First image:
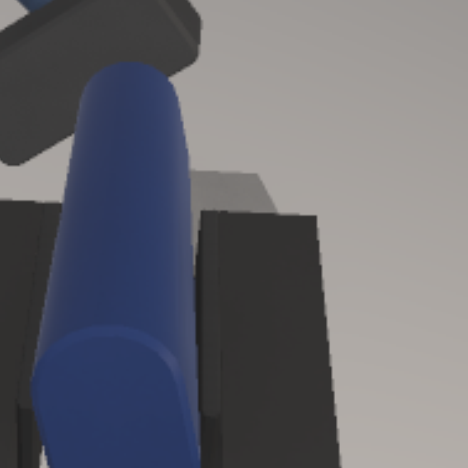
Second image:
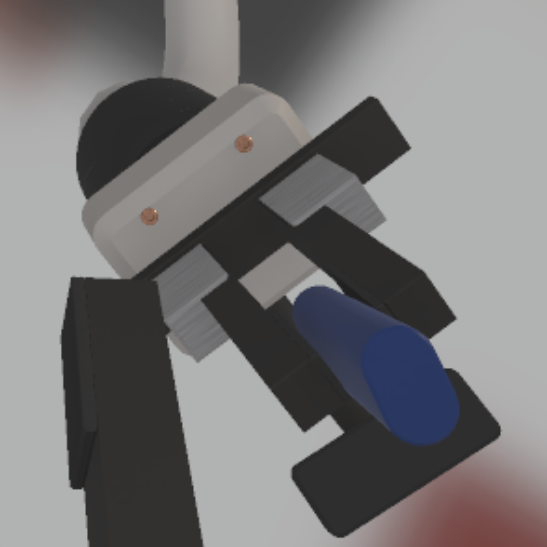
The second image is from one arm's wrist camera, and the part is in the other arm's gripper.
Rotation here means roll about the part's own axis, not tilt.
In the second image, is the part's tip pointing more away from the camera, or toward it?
Toward
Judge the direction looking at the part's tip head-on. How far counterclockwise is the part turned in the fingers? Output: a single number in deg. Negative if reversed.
-13
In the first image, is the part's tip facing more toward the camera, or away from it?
Away
